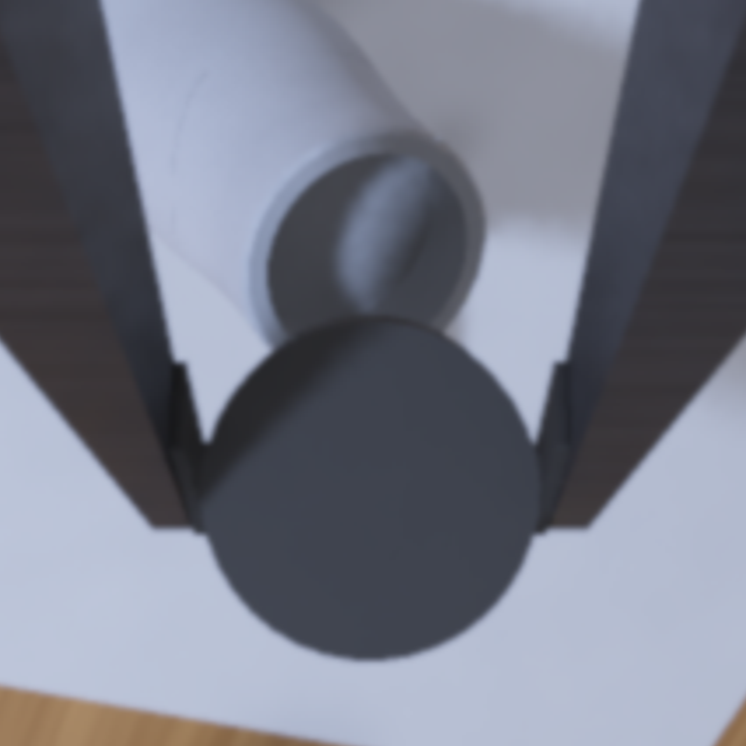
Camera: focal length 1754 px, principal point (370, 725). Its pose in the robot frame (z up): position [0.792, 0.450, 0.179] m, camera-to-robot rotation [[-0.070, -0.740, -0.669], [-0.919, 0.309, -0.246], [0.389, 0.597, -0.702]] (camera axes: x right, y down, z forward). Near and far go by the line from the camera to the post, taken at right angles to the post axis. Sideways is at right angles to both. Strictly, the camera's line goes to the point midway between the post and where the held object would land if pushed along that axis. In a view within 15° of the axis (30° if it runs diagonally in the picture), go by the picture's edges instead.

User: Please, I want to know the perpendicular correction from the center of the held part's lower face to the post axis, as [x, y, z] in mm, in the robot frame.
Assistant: [17.3, -5.4, 0.0]
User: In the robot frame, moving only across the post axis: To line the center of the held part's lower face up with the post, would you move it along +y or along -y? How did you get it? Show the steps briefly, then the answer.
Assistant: Move right ≈ 13.5 mm, along [0.51, -0.86, 0.00]
Move to the far side ≈ -12.1 mm, along [-0.86, -0.51, 0.00]
y: 13.5 × -0.86 + -12.1 × -0.51 = -5.4 mm
So: -y
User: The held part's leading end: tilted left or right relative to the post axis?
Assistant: Right
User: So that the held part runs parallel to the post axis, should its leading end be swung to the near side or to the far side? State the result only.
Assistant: Near side
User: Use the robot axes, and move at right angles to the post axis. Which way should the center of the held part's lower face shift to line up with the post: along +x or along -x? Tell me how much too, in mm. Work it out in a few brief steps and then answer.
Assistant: Move right ≈ 13.5 mm, along [0.51, -0.86, 0.00]
Move to the far side ≈ -12.1 mm, along [-0.86, -0.51, 0.00]
x: 13.5 × 0.51 + -12.1 × -0.86 = 17.3 mm
So: 17.3 mm +x
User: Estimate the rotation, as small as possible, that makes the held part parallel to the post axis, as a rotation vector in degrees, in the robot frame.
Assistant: [19, -27, 0]
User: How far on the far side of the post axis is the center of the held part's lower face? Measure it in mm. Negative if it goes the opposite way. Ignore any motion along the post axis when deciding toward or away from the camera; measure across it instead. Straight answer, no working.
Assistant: 12.1
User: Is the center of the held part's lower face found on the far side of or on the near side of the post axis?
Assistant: Far side
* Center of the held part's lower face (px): (370, 472)
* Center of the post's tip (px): (368, 260)
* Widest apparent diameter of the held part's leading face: 309 px
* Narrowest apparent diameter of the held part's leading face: 306 px
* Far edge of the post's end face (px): (433, 341)
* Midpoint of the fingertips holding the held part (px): (370, 497)
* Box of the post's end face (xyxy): [248, 134, 484, 377]
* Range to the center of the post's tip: 17.9 cm
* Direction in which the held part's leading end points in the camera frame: [0.00, -0.26, 0.97]
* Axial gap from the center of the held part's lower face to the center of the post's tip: 10.1 mm
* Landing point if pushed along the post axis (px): (332, 424)
